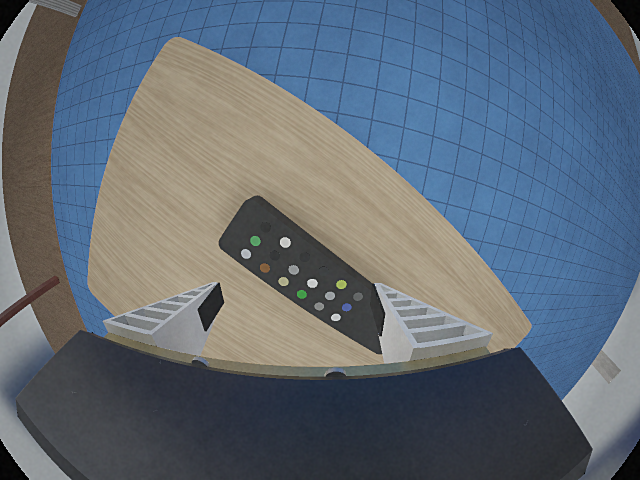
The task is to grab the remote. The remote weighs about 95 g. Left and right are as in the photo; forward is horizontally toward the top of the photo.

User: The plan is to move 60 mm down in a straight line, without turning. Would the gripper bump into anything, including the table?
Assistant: Yes
